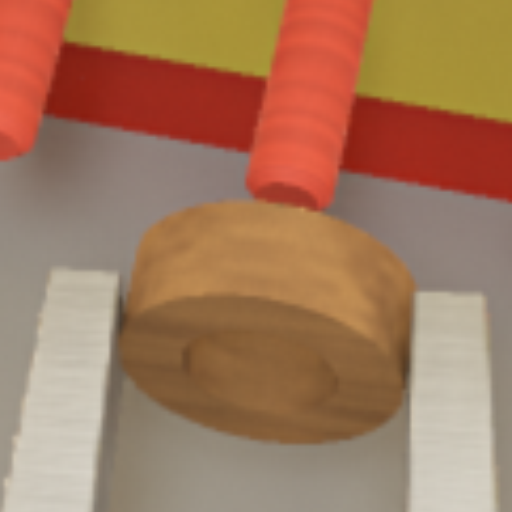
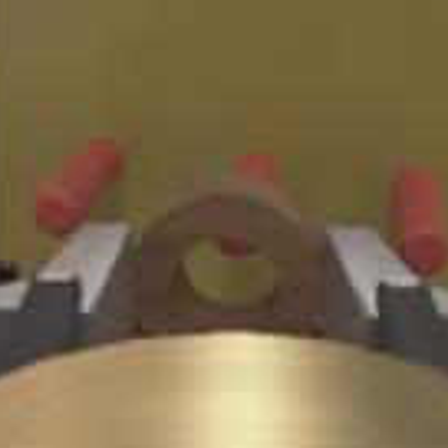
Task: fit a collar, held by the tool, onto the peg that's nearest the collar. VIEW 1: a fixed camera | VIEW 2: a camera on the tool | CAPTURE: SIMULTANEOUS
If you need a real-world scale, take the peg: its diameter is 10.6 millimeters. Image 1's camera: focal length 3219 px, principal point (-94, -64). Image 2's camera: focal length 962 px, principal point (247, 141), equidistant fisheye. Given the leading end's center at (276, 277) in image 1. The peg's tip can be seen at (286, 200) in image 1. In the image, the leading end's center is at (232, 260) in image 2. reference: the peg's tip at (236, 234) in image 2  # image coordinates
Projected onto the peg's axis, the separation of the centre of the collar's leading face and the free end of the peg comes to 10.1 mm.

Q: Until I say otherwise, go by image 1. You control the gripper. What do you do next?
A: It's lined up and straight, so guide it straight on.
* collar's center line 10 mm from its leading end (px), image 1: (263, 351)
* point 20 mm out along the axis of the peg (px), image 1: (255, 345)
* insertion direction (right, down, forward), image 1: [0.25, -0.79, 0.56]
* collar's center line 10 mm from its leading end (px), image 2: (227, 281)
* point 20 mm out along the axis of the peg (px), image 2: (222, 276)
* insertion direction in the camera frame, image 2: [0.11, -0.26, 0.96]
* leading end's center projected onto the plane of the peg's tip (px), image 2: (239, 240)
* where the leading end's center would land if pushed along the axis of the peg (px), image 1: (291, 205)
